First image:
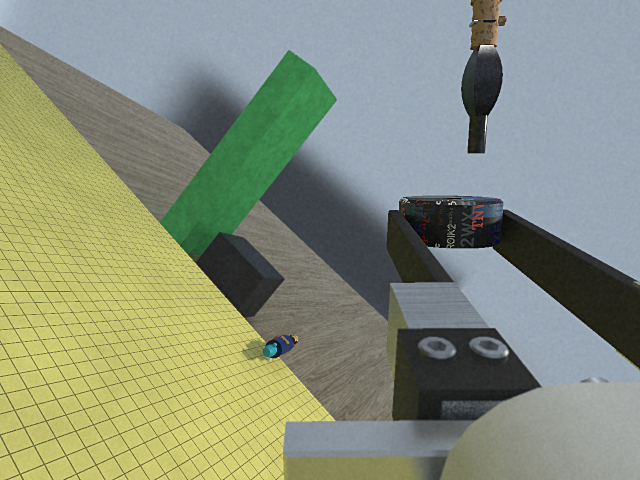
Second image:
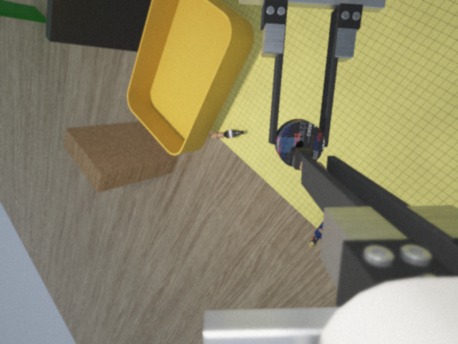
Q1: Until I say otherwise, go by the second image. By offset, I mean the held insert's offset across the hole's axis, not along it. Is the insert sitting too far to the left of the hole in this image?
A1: Yes
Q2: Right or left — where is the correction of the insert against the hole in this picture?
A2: Right
